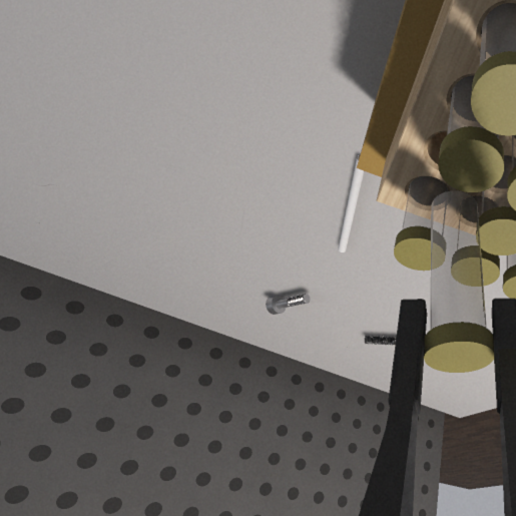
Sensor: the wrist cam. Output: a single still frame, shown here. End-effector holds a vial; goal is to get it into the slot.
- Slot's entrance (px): (449, 153)

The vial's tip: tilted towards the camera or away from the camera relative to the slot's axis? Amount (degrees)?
1.4 degrees away

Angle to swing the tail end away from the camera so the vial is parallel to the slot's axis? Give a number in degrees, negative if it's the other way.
1.4
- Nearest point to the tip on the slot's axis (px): (443, 201)
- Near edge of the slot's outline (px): (450, 134)

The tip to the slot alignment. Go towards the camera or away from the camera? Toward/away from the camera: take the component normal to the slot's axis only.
Towards
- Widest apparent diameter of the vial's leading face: 42 px
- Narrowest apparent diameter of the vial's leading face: 30 px
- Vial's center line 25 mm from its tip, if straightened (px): (449, 257)
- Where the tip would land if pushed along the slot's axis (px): (458, 158)
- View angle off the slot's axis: 38.9 degrees
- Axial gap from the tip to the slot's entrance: 28 mm
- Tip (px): (454, 206)

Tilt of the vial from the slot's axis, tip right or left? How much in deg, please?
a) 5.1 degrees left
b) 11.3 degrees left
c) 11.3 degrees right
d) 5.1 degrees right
a

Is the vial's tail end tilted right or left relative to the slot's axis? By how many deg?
5.1 degrees right
